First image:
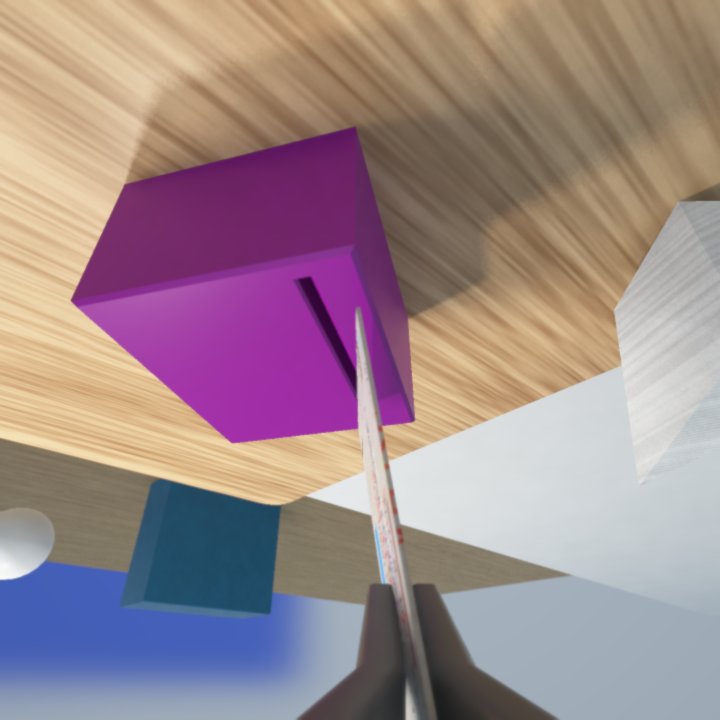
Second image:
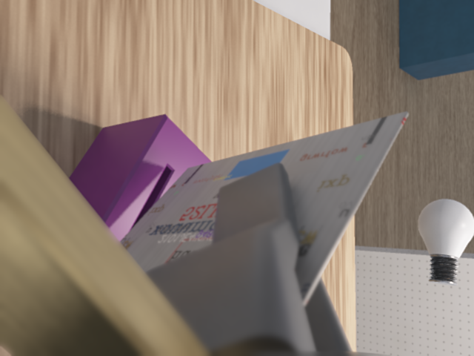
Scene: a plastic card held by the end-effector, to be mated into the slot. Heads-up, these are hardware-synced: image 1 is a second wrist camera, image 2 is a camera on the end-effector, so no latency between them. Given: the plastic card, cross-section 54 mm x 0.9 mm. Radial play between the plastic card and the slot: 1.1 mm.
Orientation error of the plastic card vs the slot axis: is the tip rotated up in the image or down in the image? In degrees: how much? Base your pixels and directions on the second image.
4° down
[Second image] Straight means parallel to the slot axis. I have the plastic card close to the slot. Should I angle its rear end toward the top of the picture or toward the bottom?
Bottom
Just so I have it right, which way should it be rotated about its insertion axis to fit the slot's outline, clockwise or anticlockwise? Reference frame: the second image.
Anticlockwise
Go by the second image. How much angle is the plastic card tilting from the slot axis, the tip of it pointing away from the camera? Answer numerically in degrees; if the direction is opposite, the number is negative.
+7
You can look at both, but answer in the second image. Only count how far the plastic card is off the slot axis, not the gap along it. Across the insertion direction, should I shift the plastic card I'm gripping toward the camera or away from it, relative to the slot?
I should shift it away from the camera.
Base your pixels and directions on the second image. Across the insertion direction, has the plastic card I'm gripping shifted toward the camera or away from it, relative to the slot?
It has shifted toward the camera.
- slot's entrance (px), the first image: (341, 354)
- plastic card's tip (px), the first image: (358, 378)
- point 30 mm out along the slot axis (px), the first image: (337, 462)
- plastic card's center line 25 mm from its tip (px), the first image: (373, 469)
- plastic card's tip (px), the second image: (141, 220)
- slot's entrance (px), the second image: (134, 233)
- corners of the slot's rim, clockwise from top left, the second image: (167, 165), (173, 170), (95, 312), (87, 307)
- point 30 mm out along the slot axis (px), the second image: (192, 237)
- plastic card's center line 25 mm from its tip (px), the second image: (183, 214)
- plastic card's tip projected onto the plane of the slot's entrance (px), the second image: (129, 219)
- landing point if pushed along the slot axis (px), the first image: (359, 358)
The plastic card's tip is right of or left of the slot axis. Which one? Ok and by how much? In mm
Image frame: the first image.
5 mm right
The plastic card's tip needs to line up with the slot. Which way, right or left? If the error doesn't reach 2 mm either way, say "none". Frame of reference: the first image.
left
